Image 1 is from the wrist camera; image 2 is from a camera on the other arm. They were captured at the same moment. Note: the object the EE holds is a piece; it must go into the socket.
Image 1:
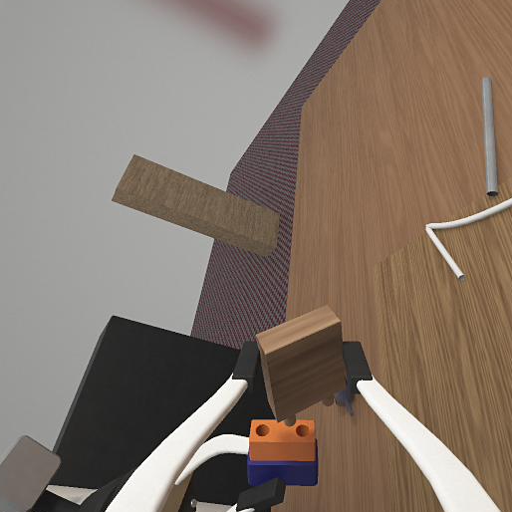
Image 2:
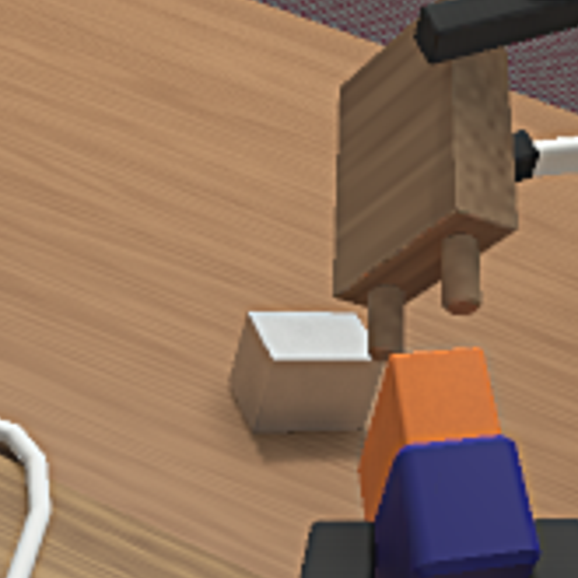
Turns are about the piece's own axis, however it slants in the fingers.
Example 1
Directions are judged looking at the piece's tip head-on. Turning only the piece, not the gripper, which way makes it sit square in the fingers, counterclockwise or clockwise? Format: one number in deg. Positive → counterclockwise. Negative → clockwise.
25.3
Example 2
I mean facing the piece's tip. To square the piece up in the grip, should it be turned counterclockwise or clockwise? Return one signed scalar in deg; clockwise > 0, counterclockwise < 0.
-25.3
